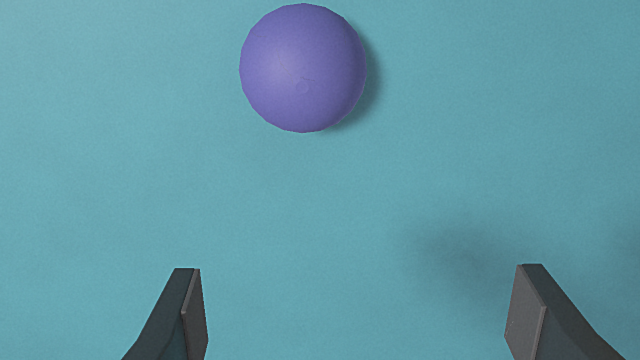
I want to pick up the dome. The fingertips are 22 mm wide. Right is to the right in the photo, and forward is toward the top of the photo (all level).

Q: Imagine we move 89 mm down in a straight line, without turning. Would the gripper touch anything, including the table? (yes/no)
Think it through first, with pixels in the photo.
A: Path of the gripper's tip: (357, 303) to (340, 156)
Height above the table: 99 mm to 10 mm
Nothing is in the way.
Answer: no
